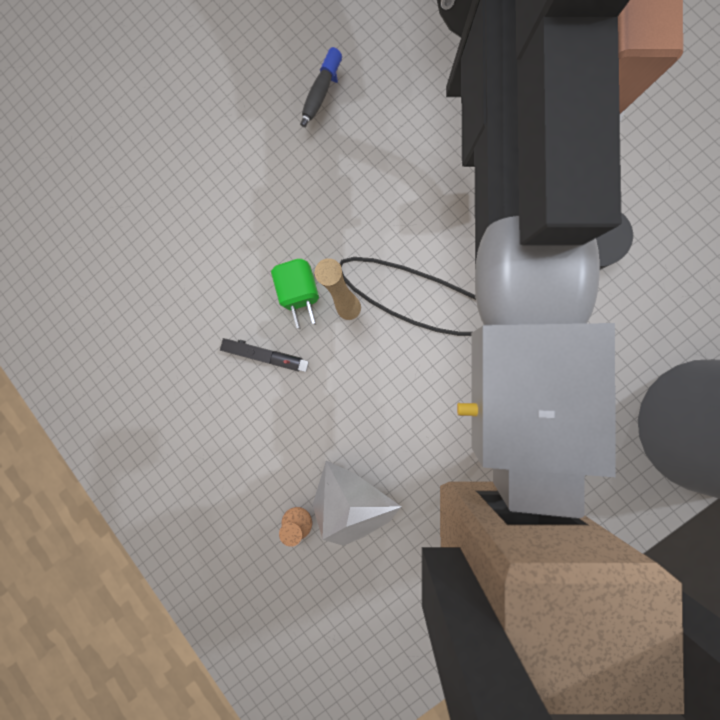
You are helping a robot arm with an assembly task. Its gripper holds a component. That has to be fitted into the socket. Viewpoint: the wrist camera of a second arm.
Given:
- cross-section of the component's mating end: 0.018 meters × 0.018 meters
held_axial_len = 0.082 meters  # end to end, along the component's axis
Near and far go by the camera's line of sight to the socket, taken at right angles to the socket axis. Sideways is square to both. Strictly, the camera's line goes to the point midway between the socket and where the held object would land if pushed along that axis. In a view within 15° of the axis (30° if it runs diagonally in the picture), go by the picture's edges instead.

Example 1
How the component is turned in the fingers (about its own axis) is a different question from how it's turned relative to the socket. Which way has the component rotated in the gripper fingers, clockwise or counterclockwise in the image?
Clockwise

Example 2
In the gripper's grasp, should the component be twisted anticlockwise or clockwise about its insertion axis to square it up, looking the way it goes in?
Anticlockwise

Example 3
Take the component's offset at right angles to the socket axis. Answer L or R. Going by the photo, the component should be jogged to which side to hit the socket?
L

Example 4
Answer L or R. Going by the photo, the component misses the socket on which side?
R

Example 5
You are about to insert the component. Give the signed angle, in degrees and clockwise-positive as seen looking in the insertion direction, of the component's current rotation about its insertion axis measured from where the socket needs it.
+12°
